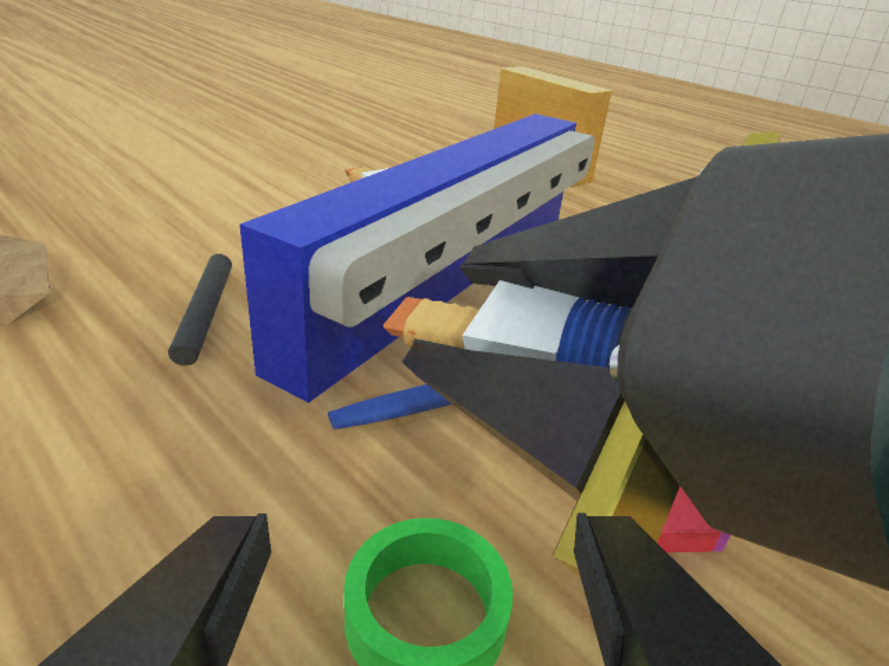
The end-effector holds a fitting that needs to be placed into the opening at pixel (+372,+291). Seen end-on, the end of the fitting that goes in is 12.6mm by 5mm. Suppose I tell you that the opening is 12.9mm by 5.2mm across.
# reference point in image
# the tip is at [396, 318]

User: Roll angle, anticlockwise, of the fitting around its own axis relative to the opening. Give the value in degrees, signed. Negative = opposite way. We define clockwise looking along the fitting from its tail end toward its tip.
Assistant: +12
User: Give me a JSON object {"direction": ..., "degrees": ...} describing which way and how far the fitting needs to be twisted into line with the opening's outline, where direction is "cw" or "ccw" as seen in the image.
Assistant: {"direction": "cw", "degrees": 12}
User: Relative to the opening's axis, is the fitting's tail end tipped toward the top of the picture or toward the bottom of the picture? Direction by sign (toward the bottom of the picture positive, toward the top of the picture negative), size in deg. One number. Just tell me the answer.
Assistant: -10
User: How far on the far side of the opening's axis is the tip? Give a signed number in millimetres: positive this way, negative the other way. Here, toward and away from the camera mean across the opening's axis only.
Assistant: -25
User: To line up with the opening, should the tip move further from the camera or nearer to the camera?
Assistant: Further
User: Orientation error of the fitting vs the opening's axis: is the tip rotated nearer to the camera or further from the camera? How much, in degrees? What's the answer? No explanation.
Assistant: Further, 2°
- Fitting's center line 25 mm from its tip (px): [487, 335]
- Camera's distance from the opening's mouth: 19.0 cm
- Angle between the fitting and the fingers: 20°
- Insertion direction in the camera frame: [-0.85, -0.34, 0.41]
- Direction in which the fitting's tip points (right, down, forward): [-0.89, -0.17, 0.43]
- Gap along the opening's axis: 25 mm
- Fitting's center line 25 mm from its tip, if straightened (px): [482, 353]
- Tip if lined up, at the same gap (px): [442, 319]
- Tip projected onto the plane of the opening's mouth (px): [320, 286]
